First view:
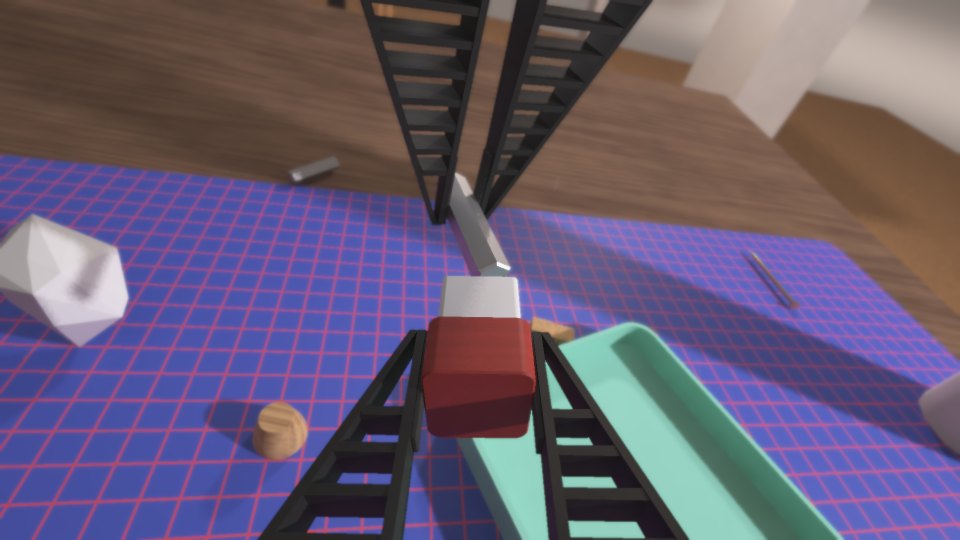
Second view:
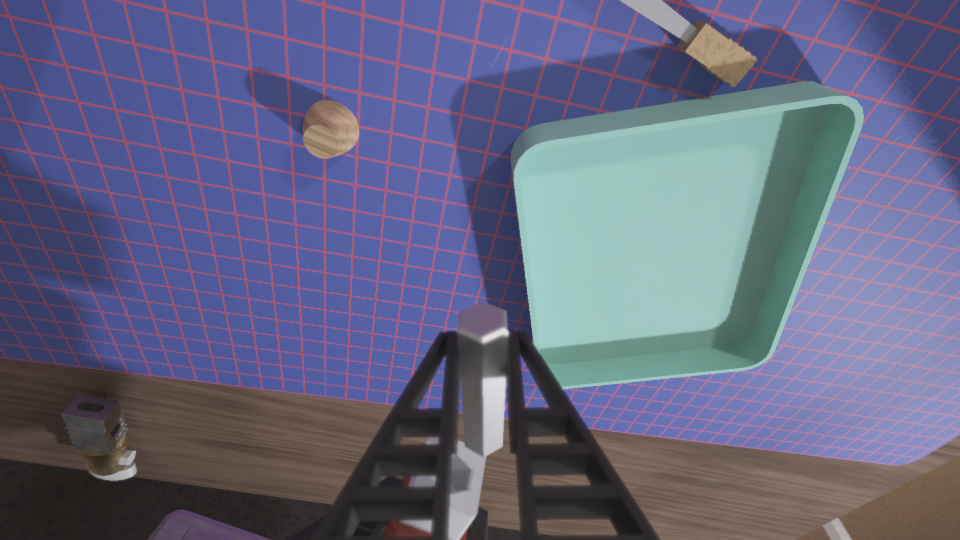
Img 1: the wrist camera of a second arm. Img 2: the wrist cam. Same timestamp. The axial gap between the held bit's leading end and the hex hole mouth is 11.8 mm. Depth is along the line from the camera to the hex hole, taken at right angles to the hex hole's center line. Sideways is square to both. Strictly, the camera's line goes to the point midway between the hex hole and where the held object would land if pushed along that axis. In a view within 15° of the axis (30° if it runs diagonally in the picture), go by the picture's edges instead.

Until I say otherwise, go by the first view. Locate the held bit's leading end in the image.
[493, 277]
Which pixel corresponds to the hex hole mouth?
[479, 306]
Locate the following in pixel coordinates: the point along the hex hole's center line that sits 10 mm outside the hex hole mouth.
[480, 275]
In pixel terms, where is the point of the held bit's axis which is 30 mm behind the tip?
[457, 198]
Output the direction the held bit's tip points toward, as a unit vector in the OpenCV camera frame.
[0.31, 0.71, -0.63]
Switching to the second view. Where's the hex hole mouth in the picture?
[451, 471]
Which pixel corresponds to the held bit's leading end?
[483, 437]
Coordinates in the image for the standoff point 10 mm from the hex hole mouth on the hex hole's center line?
[465, 446]
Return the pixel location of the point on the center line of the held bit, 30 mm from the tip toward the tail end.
[482, 348]
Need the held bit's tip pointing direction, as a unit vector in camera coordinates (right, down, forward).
[0.01, 0.77, 0.64]
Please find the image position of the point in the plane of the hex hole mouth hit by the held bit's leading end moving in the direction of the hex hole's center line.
[466, 466]
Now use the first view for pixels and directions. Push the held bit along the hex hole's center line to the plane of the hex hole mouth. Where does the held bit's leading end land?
[494, 314]
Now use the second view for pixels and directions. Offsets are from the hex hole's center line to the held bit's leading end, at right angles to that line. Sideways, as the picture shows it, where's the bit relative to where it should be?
Too far right
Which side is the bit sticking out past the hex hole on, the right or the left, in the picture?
right
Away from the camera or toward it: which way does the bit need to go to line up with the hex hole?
toward
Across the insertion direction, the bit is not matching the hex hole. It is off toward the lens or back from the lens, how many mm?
Back from the lens, 3 mm.
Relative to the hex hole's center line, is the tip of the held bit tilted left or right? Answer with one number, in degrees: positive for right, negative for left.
16
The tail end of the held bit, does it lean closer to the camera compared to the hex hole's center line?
yes
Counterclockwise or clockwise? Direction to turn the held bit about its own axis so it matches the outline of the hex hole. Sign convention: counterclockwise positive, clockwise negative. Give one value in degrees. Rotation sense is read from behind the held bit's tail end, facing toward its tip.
-10
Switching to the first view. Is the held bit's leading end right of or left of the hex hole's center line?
right
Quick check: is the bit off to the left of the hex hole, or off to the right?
It's off to the right.
